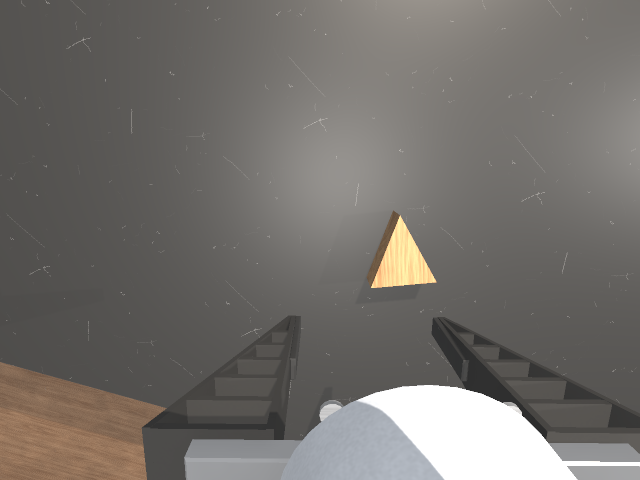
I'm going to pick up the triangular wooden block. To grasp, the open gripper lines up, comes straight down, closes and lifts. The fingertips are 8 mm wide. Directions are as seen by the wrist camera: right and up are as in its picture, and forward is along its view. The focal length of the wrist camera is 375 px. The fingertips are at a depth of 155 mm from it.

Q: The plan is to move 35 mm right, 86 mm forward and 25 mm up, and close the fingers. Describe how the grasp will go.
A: A finger catches its edge, and pushes it aside.
